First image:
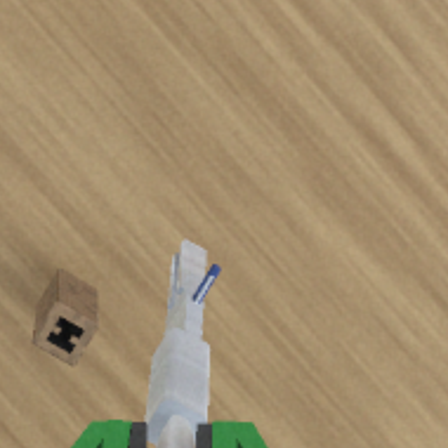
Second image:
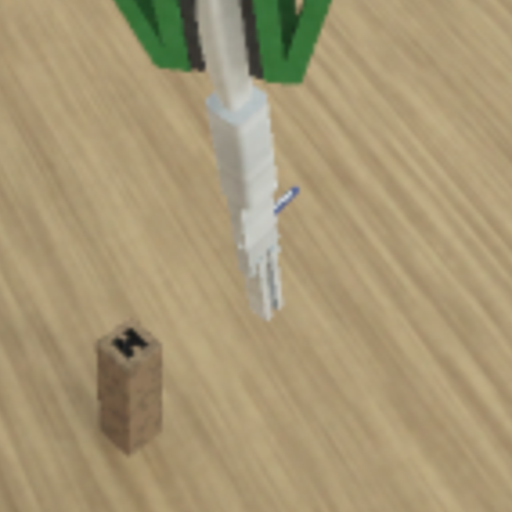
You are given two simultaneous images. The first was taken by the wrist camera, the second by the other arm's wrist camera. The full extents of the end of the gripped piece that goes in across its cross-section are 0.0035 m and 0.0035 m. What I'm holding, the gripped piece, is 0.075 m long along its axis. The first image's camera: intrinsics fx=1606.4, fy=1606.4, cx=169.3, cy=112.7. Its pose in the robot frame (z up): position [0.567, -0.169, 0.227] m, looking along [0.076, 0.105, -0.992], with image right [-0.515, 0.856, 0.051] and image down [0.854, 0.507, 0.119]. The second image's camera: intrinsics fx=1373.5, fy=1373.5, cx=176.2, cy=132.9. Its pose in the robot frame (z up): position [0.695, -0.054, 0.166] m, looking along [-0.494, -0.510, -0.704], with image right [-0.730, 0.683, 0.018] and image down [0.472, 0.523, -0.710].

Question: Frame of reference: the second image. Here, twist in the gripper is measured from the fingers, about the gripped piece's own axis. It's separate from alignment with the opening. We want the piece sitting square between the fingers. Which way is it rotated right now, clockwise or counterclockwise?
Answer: Right now it's rotated clockwise, by 30°.
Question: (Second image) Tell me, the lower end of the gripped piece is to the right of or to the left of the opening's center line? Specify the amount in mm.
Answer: 19 mm right
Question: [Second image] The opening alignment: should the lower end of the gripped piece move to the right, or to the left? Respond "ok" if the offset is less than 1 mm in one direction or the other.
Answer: left
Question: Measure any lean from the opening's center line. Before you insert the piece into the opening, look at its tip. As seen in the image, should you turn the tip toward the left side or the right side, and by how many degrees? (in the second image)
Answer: The left side, 8 degrees
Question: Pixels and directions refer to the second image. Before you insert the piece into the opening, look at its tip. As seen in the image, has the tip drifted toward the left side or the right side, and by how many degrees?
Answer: The right side, 8 degrees
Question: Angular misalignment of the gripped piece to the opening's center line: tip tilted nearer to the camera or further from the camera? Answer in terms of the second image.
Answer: further
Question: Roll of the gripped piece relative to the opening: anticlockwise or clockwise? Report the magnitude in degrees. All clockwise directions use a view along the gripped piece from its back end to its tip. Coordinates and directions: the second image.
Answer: 2° anticlockwise
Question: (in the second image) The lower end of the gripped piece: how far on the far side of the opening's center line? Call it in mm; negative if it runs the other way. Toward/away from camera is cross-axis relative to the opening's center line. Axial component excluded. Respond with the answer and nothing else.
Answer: 7
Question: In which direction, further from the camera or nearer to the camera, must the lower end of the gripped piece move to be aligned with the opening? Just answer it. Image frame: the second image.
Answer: nearer
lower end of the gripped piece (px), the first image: x=189, y=254
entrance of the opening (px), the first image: x=65, y=335
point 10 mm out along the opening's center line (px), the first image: x=64, y=354
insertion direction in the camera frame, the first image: [-0.05, -0.12, 0.99]
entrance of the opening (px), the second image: x=129, y=343
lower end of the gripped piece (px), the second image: x=266, y=307
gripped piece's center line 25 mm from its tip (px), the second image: x=252, y=214
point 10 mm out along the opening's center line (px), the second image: x=129, y=299
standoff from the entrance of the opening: 1 mm
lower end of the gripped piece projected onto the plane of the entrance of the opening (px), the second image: x=266, y=309
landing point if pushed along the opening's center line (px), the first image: x=189, y=253
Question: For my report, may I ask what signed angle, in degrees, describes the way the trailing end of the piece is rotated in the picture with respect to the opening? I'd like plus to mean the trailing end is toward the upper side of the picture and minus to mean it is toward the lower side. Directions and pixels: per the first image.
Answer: -11°
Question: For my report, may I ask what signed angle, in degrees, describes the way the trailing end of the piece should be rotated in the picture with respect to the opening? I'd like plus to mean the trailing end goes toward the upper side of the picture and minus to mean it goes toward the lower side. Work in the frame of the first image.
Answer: +11°
